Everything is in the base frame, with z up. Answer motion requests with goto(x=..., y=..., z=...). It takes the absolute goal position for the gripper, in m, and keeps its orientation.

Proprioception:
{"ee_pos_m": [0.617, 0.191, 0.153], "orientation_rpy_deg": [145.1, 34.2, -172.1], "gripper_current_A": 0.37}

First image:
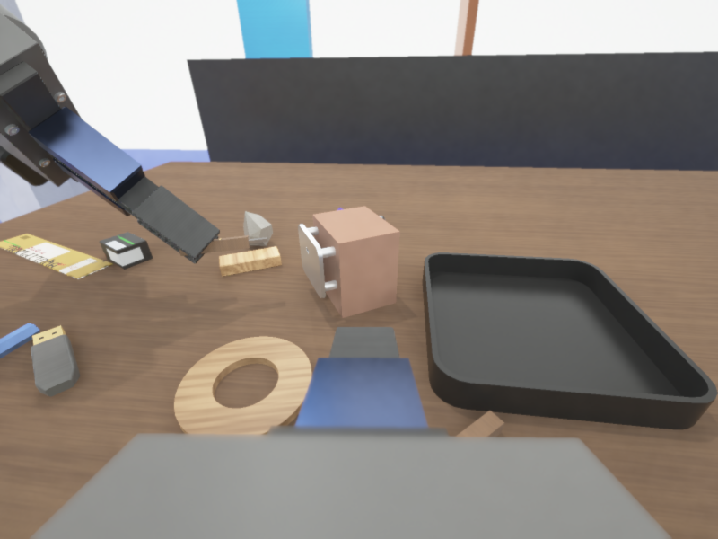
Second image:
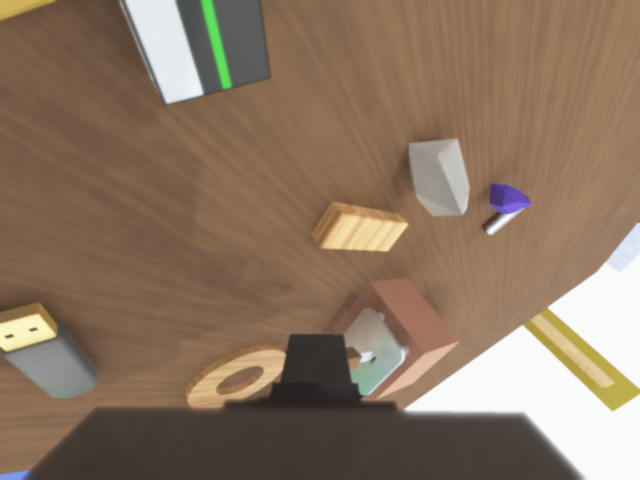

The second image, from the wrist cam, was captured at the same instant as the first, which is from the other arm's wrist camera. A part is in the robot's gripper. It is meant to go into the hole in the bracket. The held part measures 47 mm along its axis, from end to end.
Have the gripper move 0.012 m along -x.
goto(x=0.605, y=0.191, z=0.153)
